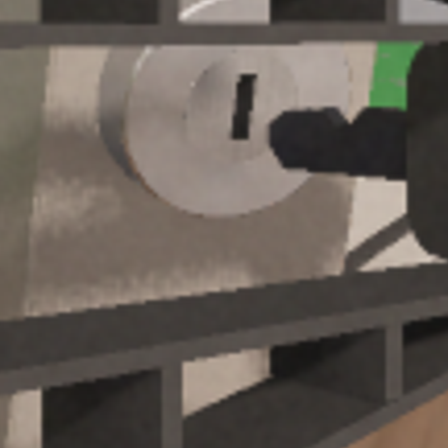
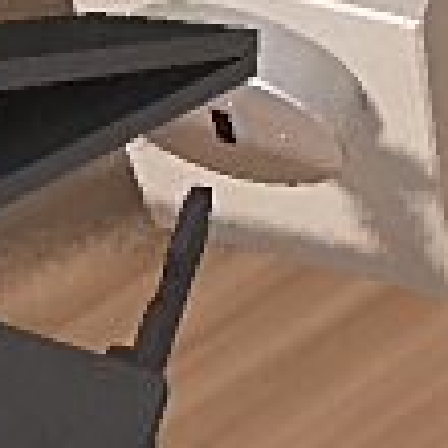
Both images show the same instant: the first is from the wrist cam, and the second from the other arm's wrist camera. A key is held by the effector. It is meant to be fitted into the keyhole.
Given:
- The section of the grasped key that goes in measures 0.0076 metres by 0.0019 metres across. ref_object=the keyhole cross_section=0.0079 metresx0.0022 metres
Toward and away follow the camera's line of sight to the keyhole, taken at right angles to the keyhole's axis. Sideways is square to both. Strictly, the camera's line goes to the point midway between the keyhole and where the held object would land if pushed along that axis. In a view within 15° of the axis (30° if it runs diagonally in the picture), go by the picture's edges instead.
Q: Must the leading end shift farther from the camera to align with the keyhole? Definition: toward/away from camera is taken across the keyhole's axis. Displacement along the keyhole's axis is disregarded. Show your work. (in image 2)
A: Image 2: leading end at (202, 193), keyhole at (223, 126)
Image 1: leading end at (275, 133), keyhole at (243, 106)
Let g be the gap along the axis, d the offset away from image 2's camera, and s the offset to the right in image 2
s ≈ 0.4 mm
In image 2 it looks 7.3 mm out along the axis: 0.92 g + 0.38 d = 7.3
In image 1 it looks 0.6 mm across the axis (down is positive): 0.96 d - 0.27 s = 0.6
Solving: g = 7.6 mm, d = 0.7 mm
Final answer: No

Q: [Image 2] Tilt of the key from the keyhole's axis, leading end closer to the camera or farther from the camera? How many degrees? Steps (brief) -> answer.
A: If it were straight, the key would be seen about 69° from end-on
It's seen about 53° from end-on
Its back end leans 69 - 53 = 16° closer to the camera, so its leading end points farther from the camera
Final answer: 16° farther
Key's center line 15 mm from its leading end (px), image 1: (357, 139)
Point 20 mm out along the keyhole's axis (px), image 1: (328, 161)
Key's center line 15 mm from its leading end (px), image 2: (165, 308)
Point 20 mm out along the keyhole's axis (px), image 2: (159, 297)
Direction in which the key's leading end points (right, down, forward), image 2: [0.16, -0.66, 0.74]
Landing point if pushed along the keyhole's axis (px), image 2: (226, 130)
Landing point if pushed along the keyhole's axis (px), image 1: (244, 113)
